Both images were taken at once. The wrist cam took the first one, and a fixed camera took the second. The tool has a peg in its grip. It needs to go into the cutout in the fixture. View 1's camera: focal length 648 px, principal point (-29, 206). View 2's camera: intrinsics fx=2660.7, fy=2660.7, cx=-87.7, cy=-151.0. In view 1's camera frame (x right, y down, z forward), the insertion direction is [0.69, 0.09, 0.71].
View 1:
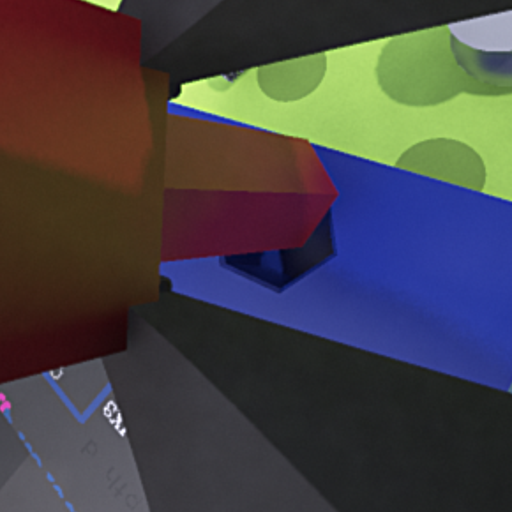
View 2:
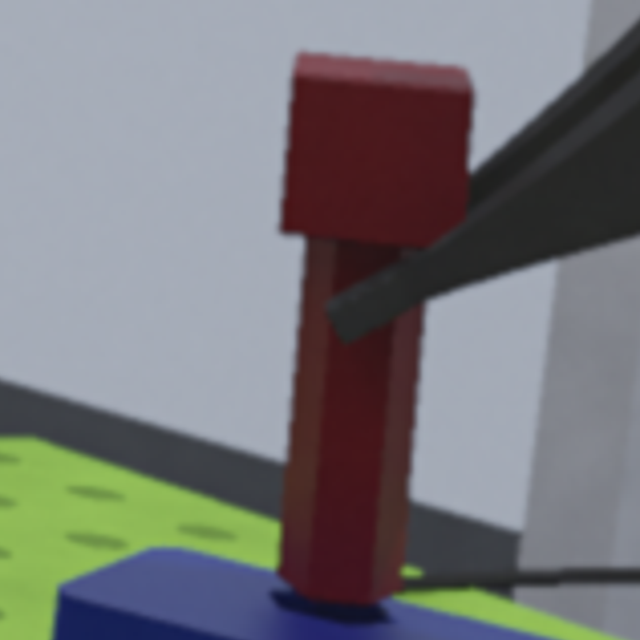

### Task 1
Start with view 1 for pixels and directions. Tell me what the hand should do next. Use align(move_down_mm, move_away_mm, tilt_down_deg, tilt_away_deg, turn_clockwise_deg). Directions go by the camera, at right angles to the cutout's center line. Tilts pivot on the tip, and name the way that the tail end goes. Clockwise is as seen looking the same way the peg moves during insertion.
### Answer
align(8.4, -0.4, -6, -2, 18)
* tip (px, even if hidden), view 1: (275, 192)
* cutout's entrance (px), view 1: (271, 228)
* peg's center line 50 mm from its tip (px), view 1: (159, 187)
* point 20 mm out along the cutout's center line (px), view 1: (236, 222)
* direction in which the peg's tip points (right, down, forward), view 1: [0.73, 0.00, 0.68]
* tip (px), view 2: (338, 588)
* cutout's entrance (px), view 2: (331, 606)
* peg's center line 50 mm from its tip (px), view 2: (357, 364)
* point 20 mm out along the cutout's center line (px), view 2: (343, 515)
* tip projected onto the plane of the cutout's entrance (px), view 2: (336, 598)
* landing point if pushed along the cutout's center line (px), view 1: (279, 193)
